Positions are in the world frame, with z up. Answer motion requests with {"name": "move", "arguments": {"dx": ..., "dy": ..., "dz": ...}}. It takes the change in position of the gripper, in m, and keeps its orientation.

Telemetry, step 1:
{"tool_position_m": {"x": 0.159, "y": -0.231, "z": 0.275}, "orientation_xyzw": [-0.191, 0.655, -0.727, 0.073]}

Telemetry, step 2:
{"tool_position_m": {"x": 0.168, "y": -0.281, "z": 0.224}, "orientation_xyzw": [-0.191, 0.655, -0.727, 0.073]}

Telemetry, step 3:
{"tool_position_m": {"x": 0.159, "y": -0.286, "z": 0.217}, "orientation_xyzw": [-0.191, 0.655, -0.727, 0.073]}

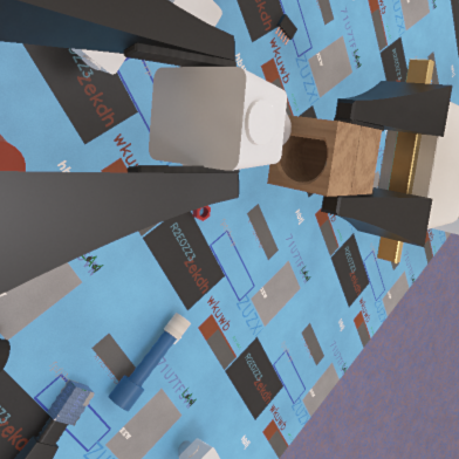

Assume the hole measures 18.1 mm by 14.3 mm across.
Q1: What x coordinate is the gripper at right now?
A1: 0.159
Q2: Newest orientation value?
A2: [-0.191, 0.655, -0.727, 0.073]
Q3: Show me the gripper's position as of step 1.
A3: {"x": 0.159, "y": -0.231, "z": 0.275}
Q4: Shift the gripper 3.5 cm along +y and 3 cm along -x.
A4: {"name": "move", "arguments": {"dx": -0.030, "dy": 0.035, "dz": 0.000}}
